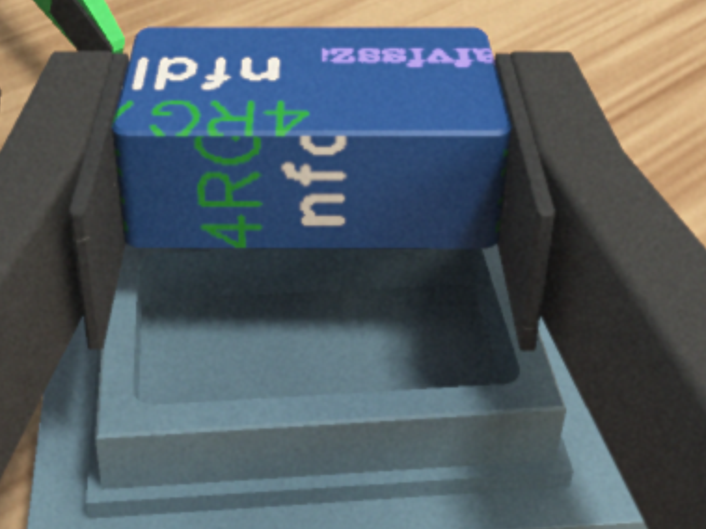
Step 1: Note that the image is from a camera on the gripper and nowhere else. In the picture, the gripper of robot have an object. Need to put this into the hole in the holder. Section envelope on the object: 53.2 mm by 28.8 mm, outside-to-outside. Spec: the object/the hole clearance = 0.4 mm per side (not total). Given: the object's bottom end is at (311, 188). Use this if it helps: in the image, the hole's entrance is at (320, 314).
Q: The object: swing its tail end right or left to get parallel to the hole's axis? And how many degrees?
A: right, 1.3°
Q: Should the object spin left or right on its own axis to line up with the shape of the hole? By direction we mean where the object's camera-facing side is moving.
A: right
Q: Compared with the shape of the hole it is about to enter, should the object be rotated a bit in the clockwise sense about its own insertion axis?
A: No
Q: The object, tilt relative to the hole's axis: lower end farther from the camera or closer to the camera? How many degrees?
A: closer, 2.6°
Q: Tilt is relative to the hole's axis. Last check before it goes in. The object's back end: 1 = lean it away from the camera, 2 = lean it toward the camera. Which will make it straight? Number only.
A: 2
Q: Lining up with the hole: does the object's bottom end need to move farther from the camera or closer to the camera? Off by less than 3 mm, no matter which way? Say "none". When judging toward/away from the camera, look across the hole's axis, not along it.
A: closer
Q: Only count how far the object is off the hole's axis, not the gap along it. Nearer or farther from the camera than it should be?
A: farther
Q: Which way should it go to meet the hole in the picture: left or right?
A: Right
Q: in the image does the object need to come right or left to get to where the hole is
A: right
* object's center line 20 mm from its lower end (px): (311, 75)
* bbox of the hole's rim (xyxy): [132, 238, 524, 406]
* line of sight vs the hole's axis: 44.0°
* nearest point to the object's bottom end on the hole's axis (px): (322, 249)
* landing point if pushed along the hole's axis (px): (309, 251)
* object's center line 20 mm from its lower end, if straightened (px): (314, 79)
